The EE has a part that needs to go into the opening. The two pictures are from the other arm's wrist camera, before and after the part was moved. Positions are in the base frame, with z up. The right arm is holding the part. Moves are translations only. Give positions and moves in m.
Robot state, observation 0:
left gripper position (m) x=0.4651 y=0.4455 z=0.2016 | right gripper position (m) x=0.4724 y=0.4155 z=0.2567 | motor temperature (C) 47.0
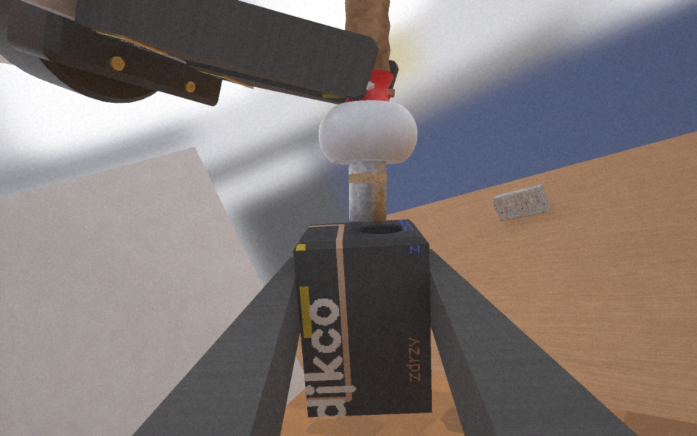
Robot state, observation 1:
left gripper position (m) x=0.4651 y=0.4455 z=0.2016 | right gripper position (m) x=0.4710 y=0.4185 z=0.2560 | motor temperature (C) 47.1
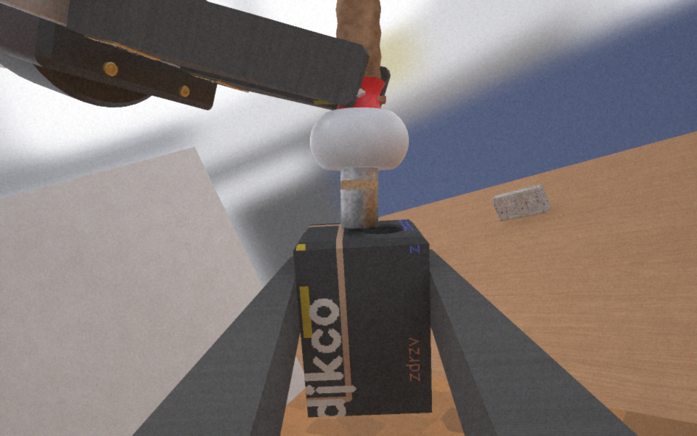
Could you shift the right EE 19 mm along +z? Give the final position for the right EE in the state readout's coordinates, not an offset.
x=0.4710 y=0.4185 z=0.2750
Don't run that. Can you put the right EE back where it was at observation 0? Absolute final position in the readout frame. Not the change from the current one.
x=0.4724 y=0.4155 z=0.2567
